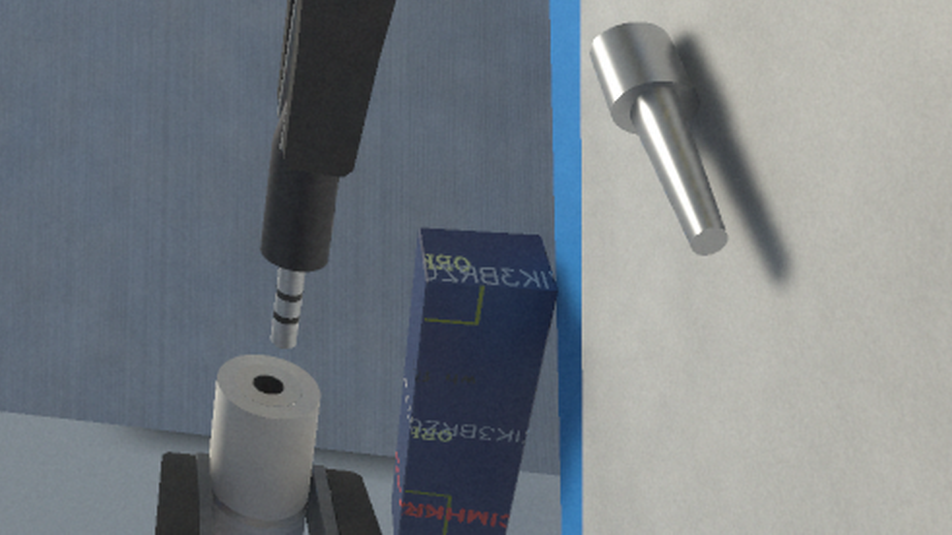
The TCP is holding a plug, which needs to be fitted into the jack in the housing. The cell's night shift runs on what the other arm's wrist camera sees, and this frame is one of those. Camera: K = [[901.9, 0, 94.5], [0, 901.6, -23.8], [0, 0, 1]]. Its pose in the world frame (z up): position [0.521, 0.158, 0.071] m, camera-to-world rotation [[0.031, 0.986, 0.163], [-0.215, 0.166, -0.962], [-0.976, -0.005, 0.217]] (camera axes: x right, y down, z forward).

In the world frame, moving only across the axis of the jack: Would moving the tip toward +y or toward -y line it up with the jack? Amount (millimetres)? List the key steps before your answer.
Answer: Move to the right ≈ -1.3 mm, along [0.10, 0.04, -0.99]
Move further from the camera ≈ -3.0 mm, along [0.00, -1.00, -0.04]
y: -1.3 × 0.04 + -3.0 × -1.0 = 2.9 mm
=> 2.9 mm +y

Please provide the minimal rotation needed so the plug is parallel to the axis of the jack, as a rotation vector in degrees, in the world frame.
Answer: [0, 0, 4]

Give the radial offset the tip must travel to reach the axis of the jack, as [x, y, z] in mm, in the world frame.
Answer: [-0.1, 3.0, 1.4]

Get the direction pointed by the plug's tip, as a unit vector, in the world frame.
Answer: [0.99, -0.06, 0.10]

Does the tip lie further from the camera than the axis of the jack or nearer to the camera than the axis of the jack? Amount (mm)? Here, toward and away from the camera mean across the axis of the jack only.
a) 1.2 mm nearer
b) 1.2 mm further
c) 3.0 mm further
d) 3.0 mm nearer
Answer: c

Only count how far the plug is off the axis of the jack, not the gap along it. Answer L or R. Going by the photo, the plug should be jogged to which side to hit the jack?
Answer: L

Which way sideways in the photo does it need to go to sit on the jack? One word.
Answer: left

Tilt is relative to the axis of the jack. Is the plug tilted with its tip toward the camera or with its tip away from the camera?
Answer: It's tilted 4° with its tip away from the camera.
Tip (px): (283, 343)
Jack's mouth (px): (268, 385)
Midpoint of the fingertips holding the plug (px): (310, 138)
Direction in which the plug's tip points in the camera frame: [-0.05, 0.97, 0.24]
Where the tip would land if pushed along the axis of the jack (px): (279, 374)
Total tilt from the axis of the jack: 4 deg
